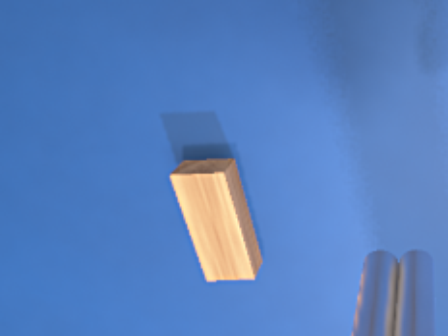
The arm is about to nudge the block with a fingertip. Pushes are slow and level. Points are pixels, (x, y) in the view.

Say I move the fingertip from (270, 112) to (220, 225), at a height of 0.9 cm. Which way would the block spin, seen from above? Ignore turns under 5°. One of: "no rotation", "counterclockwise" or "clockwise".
counterclockwise
